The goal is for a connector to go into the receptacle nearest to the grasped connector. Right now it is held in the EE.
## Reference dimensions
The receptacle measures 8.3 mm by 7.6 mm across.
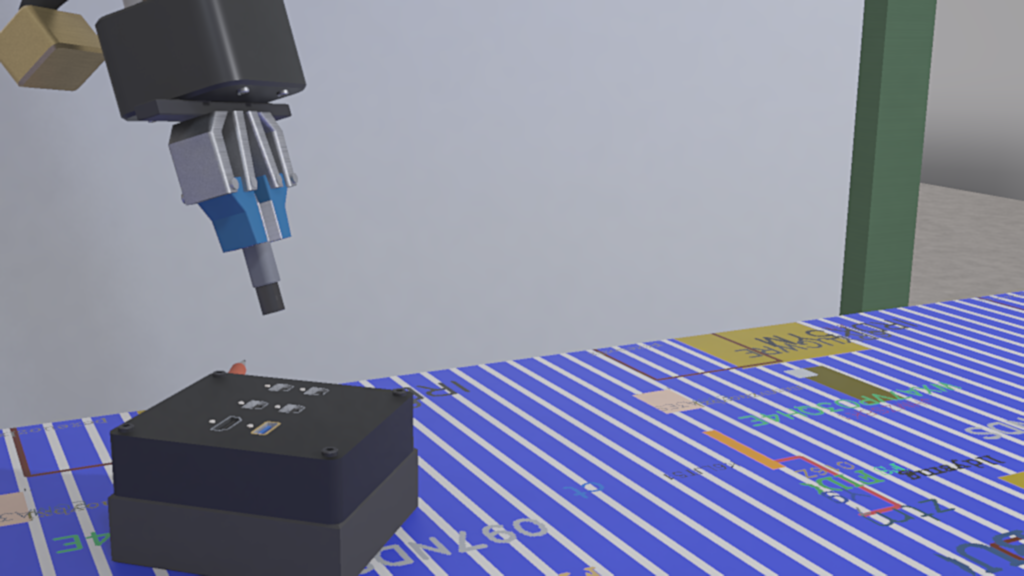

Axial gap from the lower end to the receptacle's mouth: 33 mm
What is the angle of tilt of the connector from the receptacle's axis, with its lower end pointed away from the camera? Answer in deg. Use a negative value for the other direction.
-13
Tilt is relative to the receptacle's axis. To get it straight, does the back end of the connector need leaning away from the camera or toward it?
Toward the camera
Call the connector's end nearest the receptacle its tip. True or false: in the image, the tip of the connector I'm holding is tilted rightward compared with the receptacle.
True
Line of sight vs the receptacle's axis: 72 deg
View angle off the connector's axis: 88 deg
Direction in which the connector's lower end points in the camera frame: [0.26, 0.96, 0.06]
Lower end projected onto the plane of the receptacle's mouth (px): (277, 388)
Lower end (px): (274, 312)
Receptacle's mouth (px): (281, 387)
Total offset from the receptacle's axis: 2 mm
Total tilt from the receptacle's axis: 18 deg
